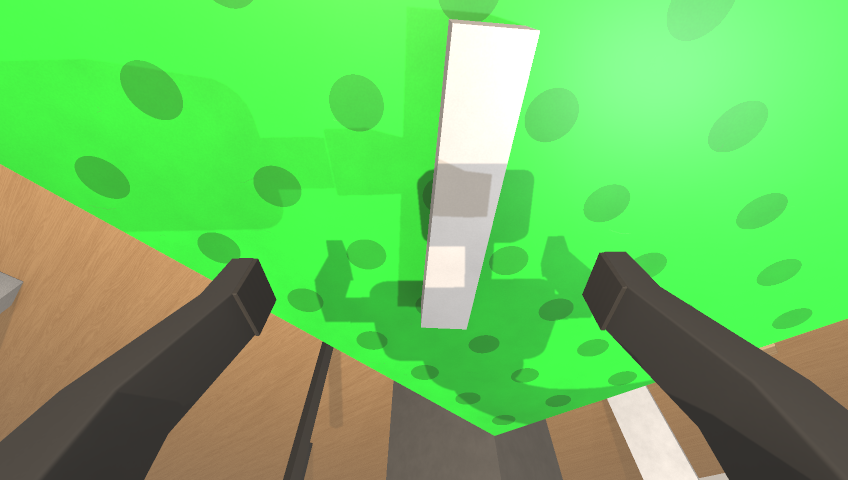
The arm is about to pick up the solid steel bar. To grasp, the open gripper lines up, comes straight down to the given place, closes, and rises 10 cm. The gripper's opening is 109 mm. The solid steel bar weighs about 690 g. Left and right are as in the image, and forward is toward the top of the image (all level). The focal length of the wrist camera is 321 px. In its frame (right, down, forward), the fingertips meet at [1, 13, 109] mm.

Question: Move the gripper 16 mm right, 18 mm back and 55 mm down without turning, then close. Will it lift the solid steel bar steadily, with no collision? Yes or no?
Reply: Yes

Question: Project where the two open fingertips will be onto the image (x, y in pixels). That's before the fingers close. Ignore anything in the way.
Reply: [350, 228] and [564, 224]

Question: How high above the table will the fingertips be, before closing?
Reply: 11 mm
